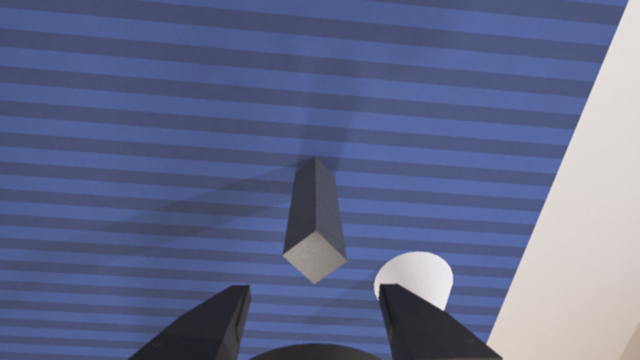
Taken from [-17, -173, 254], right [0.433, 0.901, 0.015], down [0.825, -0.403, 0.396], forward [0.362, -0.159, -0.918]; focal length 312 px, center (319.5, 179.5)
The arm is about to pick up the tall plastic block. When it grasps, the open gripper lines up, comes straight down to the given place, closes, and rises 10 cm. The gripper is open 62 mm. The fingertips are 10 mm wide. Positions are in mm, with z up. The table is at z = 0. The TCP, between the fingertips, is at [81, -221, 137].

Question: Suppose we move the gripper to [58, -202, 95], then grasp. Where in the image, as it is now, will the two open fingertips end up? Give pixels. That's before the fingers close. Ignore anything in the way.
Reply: [272, 198] and [381, 197]

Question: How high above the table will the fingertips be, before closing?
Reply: 95 mm

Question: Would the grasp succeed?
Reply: No
